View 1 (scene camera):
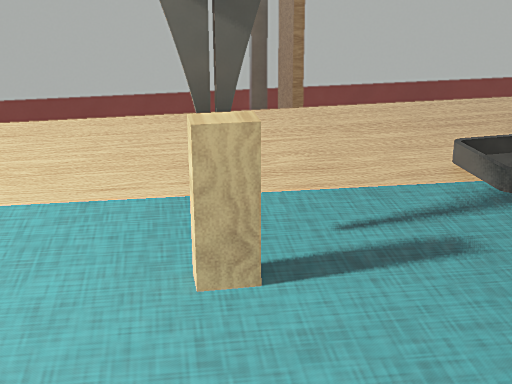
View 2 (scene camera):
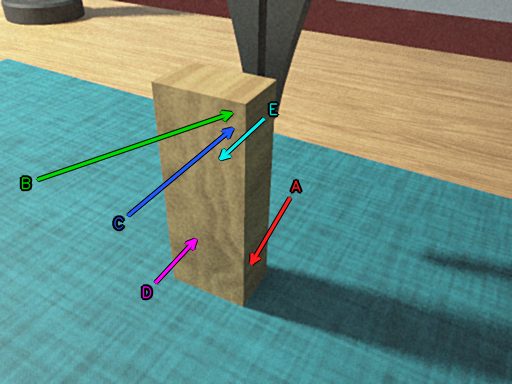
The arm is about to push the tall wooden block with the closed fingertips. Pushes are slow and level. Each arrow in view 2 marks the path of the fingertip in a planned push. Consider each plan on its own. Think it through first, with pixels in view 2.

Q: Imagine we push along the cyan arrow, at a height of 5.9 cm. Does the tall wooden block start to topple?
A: Center of mass: (218, 193)
Path: (263, 119) to (221, 158)
The push is 5.9 cm up, and the edge of the base is 1.1 cm past the center of mass.
Tipping takes table friction over about 0.2, and most tables have more.
Answer: Yes

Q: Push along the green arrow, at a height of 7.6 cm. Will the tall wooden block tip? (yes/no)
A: Center of mass: (218, 193)
Path: (38, 179) to (230, 113)
The push is 7.6 cm up, and the edge of the base is 1.3 cm past the center of mass.
Tipping takes table friction over about 0.2, and most tables have more.
Answer: yes
